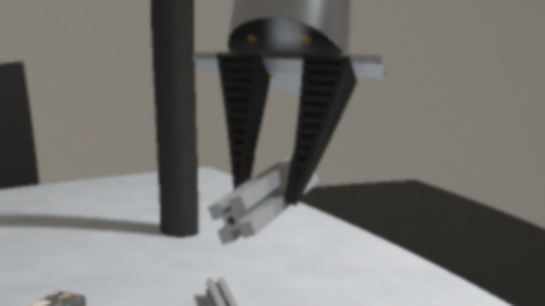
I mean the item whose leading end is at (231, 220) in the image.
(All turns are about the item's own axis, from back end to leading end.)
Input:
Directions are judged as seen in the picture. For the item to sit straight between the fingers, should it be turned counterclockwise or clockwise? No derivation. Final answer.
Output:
Clockwise
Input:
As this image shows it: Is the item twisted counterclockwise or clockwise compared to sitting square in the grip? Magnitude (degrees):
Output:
Counterclockwise, 22.9°
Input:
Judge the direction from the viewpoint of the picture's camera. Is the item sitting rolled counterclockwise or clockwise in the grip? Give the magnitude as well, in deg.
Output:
Counterclockwise, 22.9°
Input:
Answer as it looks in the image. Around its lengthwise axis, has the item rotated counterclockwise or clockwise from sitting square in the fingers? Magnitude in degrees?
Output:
Counterclockwise, 22.9°
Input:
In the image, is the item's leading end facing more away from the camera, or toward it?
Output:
Toward
